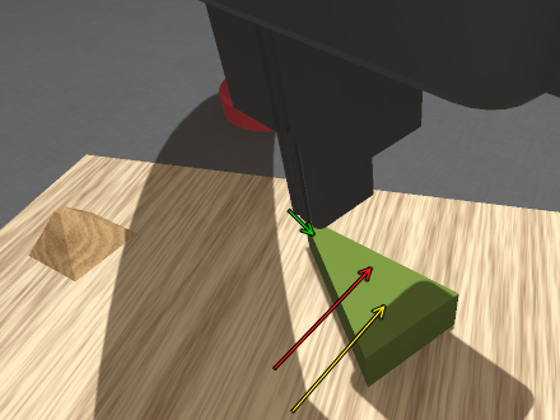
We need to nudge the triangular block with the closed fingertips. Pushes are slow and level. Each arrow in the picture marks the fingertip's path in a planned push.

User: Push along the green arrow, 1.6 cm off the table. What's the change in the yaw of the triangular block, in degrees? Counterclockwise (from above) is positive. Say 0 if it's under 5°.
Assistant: 0
